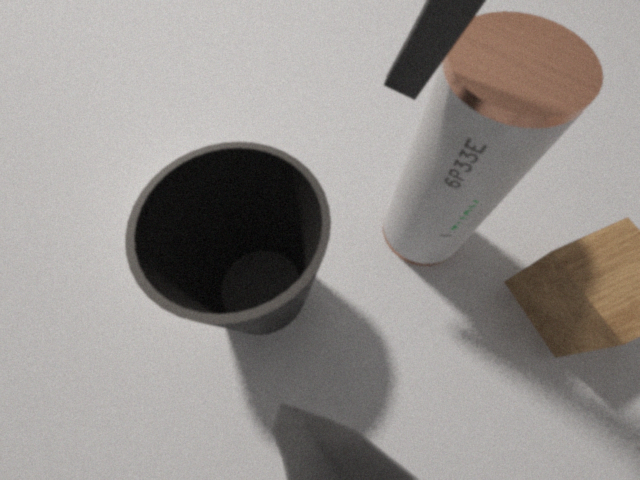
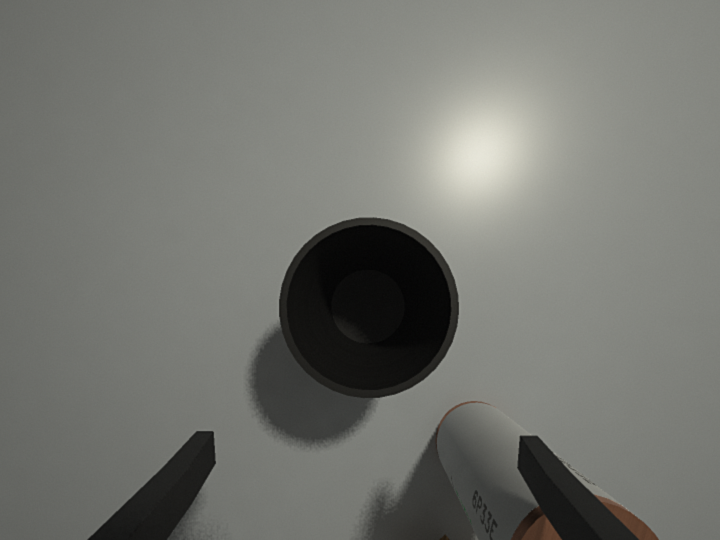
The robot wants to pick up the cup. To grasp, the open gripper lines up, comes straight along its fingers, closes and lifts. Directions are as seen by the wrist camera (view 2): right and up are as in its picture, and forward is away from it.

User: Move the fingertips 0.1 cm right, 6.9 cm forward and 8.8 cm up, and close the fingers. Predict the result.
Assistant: It slips out as the fingers close.

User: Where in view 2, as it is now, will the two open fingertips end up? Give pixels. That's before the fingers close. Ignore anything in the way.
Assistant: (264, 225) and (466, 226)
